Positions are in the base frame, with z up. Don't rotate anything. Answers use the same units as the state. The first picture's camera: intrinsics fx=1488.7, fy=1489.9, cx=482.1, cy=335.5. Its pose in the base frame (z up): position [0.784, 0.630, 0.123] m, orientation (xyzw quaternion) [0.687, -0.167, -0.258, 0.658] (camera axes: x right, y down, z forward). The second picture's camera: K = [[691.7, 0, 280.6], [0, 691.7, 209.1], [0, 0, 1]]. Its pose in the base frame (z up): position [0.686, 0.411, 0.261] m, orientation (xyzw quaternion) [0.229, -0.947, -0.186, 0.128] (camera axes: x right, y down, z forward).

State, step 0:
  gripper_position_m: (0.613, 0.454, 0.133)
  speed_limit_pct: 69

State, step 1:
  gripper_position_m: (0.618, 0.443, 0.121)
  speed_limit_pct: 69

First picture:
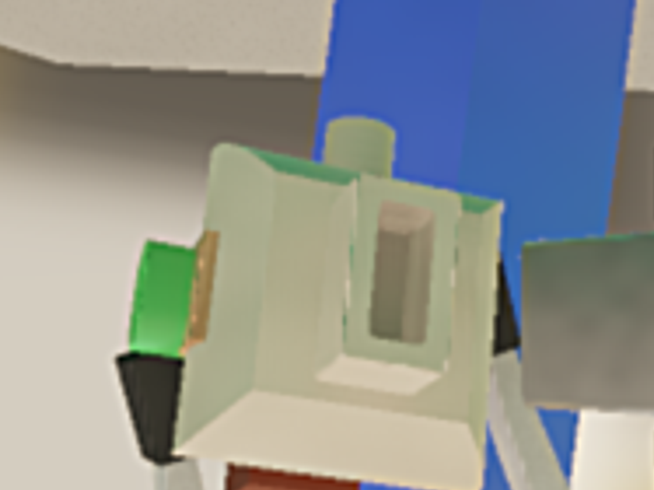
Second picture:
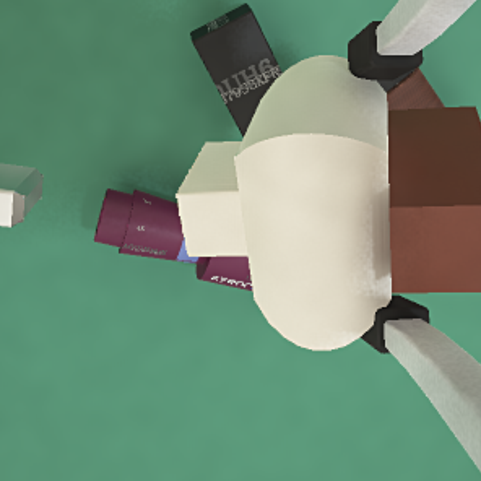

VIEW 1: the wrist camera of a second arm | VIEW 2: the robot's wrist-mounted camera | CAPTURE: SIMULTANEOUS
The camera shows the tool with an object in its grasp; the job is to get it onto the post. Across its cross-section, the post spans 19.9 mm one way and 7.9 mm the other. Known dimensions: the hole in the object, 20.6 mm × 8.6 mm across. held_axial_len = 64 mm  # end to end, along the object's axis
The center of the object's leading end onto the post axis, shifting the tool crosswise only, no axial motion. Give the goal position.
(0.618, 0.445, 0.129)
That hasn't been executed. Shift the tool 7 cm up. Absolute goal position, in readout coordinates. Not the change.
(0.618, 0.443, 0.191)
